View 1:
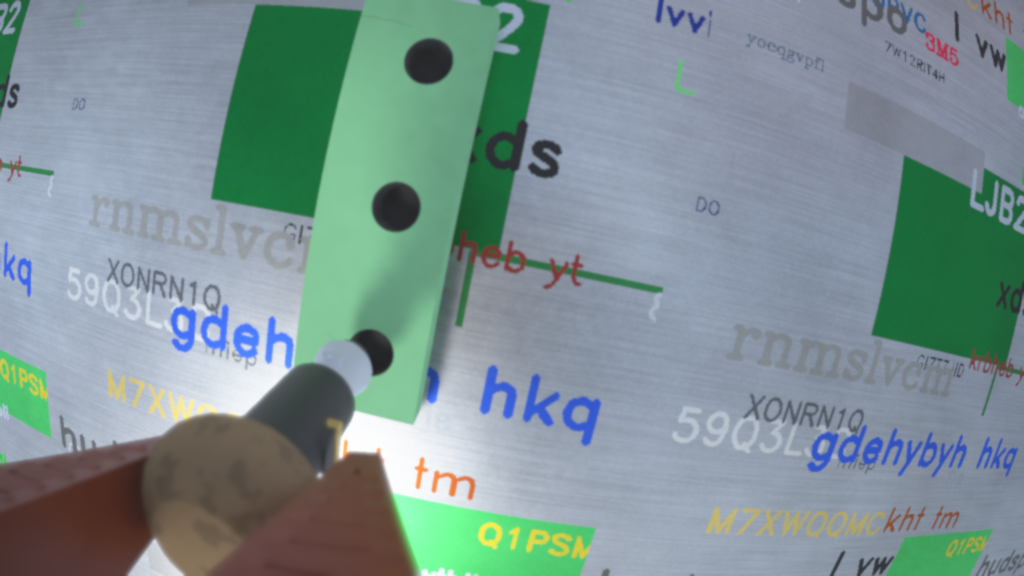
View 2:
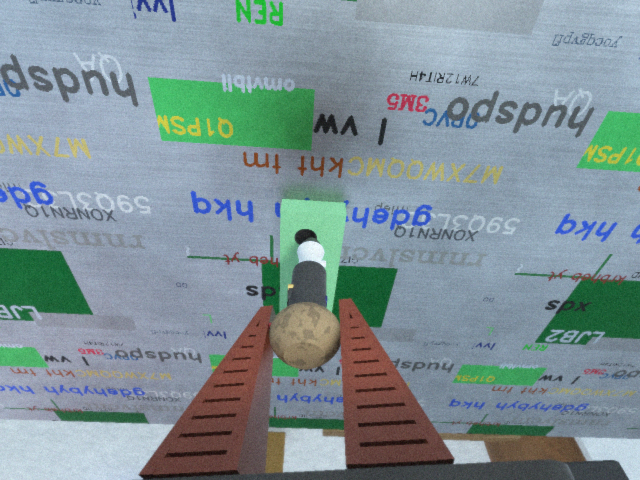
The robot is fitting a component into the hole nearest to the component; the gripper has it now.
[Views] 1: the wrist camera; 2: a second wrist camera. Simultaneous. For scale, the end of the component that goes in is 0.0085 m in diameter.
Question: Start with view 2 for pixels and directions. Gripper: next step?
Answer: Tilt the component's rear end 5° further from the camera, pivoting on its leading end. Move the component 0.25 cm to the left. Then push it straight in.
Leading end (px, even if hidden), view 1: (353, 355)
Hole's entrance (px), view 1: (370, 352)
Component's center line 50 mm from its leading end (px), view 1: (236, 503)
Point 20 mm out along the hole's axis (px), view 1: (339, 382)
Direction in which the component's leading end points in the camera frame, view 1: [0.00, -0.21, 0.98]
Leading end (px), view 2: (311, 242)
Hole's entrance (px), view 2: (305, 237)
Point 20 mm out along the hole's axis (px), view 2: (304, 269)
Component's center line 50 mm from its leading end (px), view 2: (305, 332)
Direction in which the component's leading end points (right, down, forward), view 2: [0.01, -0.55, 0.83]
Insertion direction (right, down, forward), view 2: [0.00, -0.62, 0.78]
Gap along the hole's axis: 0.36 cm
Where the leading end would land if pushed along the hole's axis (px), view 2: (311, 237)
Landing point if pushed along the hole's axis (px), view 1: (358, 351)
